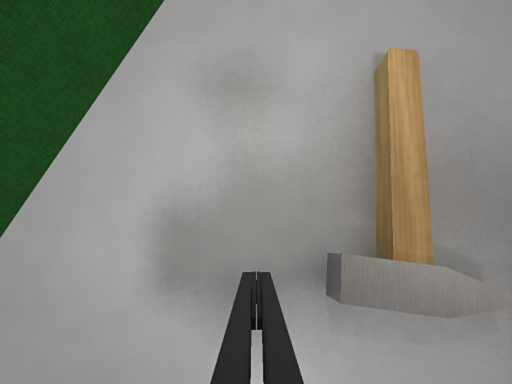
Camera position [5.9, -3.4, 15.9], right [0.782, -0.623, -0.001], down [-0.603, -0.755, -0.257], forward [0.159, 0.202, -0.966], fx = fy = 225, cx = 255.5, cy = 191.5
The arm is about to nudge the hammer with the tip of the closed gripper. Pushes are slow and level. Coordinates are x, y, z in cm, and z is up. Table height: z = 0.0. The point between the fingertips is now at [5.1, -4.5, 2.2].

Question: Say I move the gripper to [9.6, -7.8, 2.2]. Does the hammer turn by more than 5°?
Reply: No.

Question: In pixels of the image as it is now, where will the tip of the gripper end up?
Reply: [354, 272]
